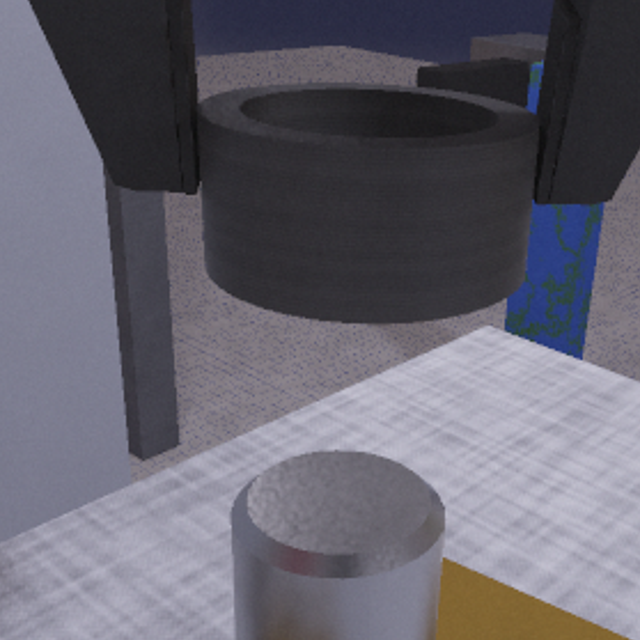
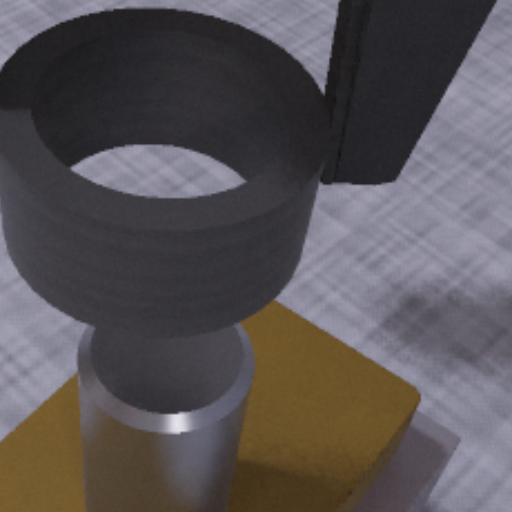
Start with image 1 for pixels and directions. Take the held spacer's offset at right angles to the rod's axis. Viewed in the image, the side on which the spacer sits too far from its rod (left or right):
Right

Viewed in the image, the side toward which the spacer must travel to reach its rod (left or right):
Left

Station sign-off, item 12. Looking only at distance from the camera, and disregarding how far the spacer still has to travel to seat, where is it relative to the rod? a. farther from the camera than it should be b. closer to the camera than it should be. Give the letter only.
a

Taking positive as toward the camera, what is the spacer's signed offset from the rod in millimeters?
-3 mm

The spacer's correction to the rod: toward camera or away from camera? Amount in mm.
Toward camera, 3 mm.
